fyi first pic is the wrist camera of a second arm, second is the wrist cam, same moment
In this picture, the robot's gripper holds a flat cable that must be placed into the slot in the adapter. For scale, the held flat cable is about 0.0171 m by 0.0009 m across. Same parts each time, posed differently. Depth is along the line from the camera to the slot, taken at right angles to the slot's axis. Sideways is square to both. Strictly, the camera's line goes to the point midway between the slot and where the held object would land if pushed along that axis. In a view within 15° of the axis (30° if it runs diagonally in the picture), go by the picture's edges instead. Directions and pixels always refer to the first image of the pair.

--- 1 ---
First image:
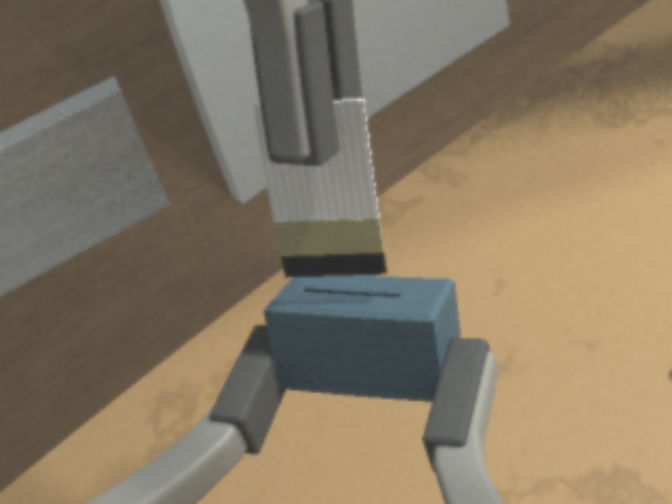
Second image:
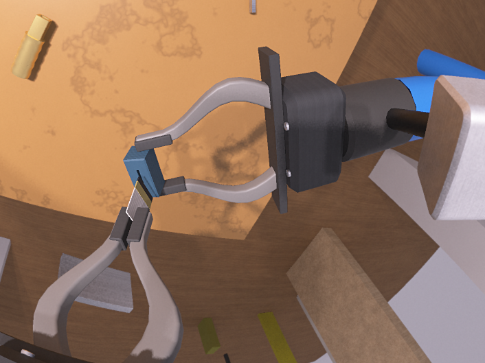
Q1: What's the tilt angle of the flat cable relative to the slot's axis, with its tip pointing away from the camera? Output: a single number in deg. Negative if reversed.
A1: 5
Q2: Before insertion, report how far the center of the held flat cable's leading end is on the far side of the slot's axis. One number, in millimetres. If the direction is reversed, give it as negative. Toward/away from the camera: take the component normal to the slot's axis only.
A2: -3.6
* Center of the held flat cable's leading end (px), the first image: (335, 274)
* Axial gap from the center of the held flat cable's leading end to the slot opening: 5.0 mm

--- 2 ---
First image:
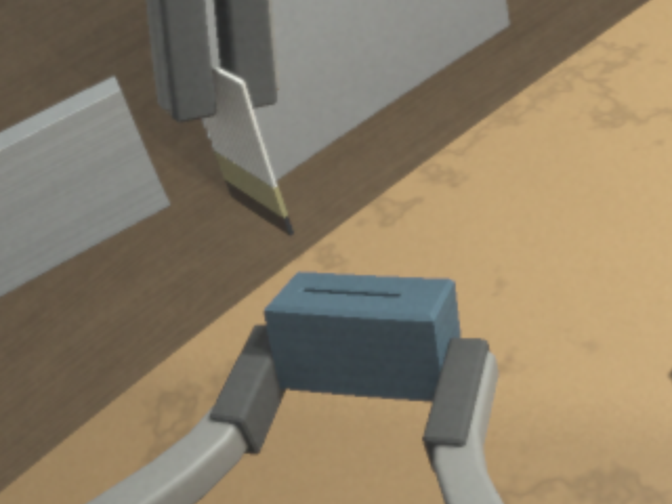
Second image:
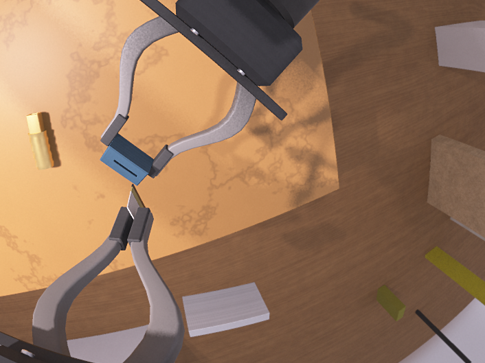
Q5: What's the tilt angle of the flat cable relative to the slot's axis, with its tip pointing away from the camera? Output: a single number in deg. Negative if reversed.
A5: 19
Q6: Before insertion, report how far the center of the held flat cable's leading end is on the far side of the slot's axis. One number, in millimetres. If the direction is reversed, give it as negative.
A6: 7.0
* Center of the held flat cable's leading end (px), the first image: (261, 214)
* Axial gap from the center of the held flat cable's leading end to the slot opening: 13.0 mm

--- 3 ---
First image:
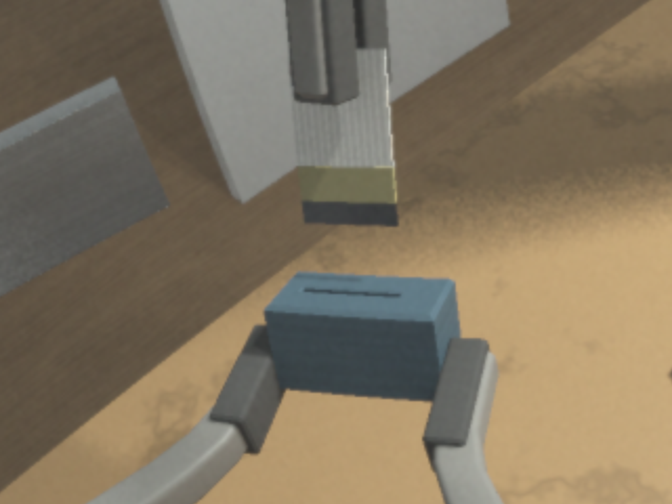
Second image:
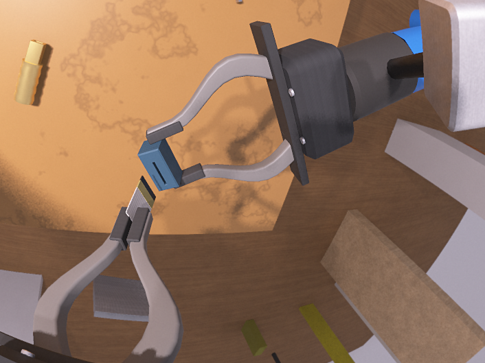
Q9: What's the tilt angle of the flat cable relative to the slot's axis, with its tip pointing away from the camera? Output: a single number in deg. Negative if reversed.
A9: -3
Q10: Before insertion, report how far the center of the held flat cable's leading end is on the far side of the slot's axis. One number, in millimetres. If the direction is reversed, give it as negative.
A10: 4.7
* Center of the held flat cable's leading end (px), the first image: (351, 224)
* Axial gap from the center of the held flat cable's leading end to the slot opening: 10.1 mm

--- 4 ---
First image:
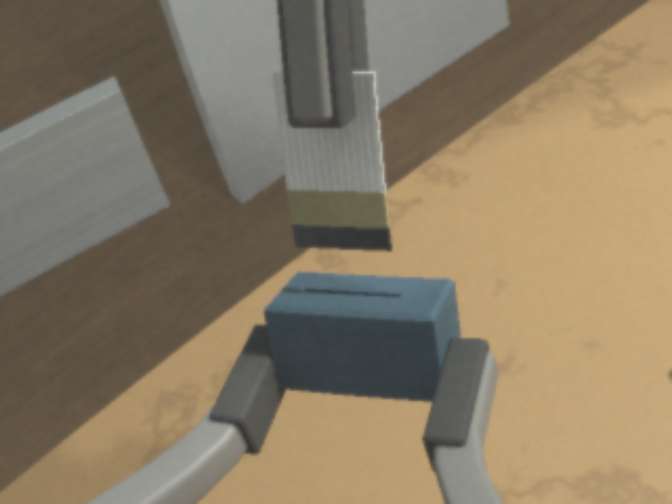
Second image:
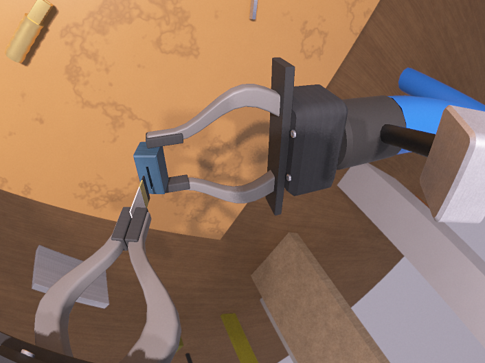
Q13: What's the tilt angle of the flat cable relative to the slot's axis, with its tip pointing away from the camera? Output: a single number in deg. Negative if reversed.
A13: 0
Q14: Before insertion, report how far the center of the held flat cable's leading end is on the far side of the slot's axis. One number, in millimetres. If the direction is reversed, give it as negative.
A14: 0.0
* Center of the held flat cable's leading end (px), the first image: (343, 248)
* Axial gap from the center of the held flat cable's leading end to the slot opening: 7.9 mm

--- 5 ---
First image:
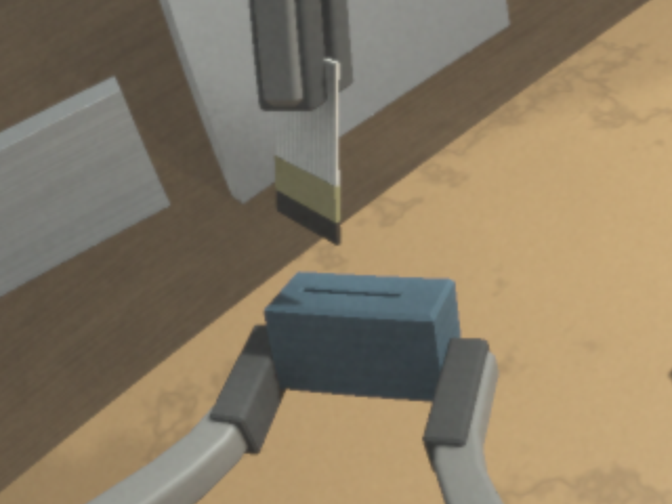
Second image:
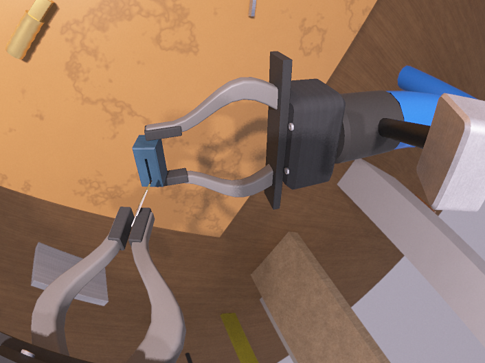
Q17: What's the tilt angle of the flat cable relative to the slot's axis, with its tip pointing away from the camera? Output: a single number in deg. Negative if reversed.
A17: 4
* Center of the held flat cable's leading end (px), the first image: (307, 227)
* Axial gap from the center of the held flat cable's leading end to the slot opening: 11.5 mm
